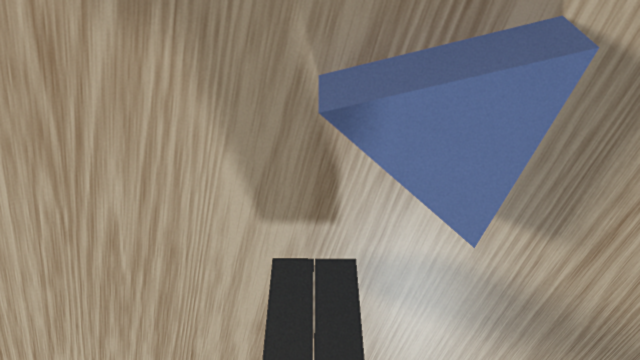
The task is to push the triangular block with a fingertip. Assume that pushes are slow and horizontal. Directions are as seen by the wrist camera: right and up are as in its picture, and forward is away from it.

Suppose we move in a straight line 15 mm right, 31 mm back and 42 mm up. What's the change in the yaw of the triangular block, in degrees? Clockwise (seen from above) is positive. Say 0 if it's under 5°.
50
